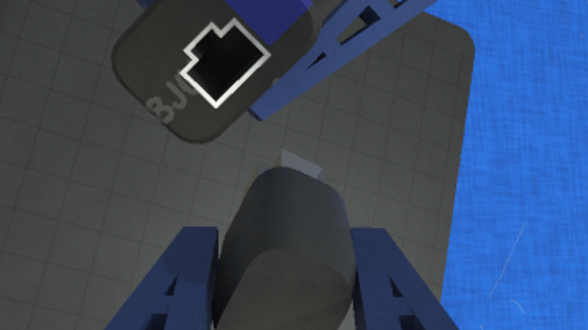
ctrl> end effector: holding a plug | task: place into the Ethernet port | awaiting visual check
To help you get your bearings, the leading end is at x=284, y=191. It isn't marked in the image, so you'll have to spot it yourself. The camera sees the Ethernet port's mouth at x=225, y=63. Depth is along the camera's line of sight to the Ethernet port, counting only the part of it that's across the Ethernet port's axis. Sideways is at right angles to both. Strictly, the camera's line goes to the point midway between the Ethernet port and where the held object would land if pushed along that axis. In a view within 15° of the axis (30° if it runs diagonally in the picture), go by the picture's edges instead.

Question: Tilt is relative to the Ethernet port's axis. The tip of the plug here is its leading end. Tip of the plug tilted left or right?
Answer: Left
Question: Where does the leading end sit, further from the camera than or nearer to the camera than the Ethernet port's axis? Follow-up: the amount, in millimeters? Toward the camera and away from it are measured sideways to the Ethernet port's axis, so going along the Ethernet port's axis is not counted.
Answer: 7.0 mm further
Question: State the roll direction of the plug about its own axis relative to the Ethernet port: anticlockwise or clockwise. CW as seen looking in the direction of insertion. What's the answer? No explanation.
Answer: anticlockwise
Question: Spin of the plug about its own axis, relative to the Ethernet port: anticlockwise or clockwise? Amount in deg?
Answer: 19 degrees anticlockwise
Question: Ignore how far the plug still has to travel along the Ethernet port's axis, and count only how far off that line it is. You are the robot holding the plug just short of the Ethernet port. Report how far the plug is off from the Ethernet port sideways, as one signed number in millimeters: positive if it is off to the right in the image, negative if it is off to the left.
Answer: +16.8 mm
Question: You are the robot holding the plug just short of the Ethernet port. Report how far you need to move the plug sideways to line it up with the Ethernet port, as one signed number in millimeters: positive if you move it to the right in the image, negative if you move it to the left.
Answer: -16.8 mm
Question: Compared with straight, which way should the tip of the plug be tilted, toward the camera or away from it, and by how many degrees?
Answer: Toward the camera, 4°
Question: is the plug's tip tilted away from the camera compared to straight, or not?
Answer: yes
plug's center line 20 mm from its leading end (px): x=283, y=244
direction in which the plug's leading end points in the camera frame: [-0.02, -0.33, 0.94]
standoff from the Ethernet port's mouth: 25.2 mm
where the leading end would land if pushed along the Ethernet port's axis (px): x=297, y=138
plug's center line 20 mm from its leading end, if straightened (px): x=269, y=248
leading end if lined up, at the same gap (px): x=197, y=103
